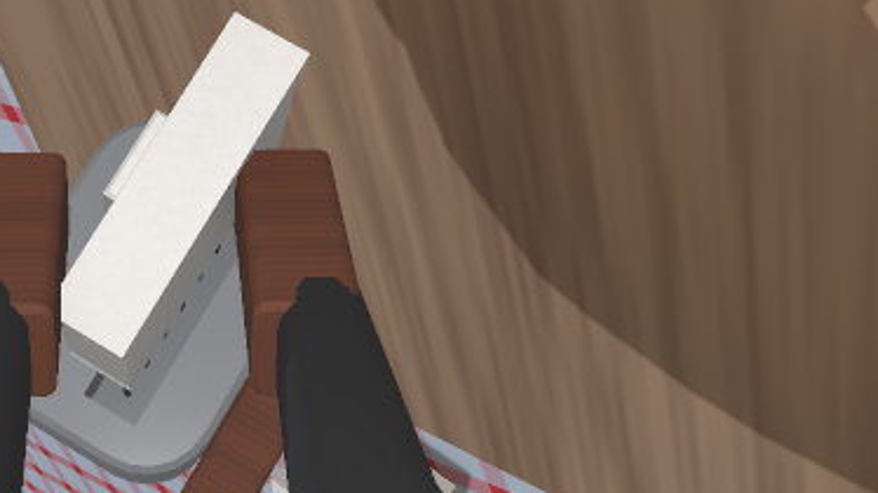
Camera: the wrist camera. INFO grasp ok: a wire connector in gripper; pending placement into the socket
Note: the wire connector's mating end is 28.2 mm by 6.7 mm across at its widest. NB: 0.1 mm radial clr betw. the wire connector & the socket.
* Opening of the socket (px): (173, 306)
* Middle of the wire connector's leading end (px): (176, 249)
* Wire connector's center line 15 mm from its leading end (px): (178, 210)
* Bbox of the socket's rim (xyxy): [83, 190, 260, 426]
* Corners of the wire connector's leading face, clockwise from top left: (220, 115), (278, 148), (130, 391), (70, 354)
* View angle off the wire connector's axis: 13°
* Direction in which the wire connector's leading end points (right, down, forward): [0.02, 0.28, 0.96]

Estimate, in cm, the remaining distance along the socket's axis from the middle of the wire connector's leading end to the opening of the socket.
Can't tell exactly when looking along the axis: about 1.9 to 3.7 cm. A side view would settle it.
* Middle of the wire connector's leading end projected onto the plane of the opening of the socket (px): (172, 306)
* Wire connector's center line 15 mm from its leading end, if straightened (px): (178, 210)
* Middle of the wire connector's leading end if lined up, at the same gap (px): (176, 249)

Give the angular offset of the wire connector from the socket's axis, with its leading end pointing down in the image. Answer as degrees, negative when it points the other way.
0

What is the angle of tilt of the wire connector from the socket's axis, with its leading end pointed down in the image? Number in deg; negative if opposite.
0

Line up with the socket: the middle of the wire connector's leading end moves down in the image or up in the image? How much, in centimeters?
0.0 cm

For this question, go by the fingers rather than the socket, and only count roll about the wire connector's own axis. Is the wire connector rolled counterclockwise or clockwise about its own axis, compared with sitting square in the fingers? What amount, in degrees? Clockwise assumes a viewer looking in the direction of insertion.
32° clockwise
